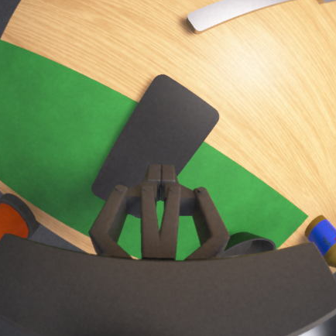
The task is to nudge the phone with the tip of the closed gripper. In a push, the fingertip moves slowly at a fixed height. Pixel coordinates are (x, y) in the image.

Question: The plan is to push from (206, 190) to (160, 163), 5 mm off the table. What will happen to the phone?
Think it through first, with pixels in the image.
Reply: In the image, it goes mostly left.
The center of mass is at (149, 155).
The push's line passes through the center of mass.
Pushing left, through the center of mass, slides it with almost no turn.
Answer: It slides along with almost no turn.
